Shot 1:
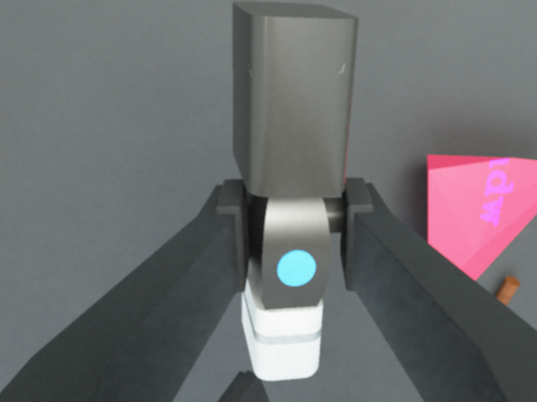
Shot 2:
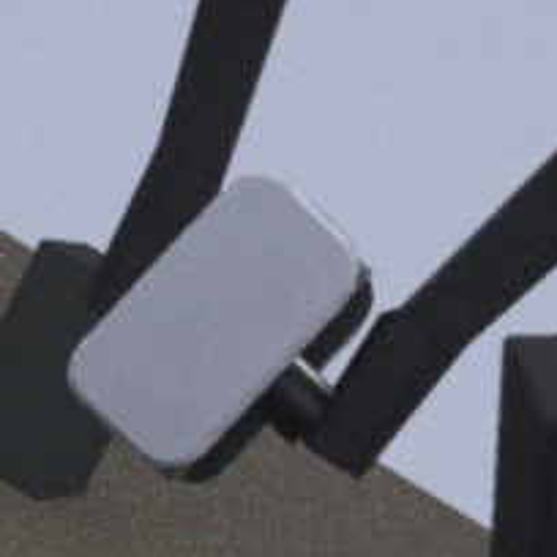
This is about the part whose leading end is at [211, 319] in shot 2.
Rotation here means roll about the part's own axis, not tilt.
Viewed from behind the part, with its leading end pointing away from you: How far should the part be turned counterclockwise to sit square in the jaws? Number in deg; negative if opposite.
-11
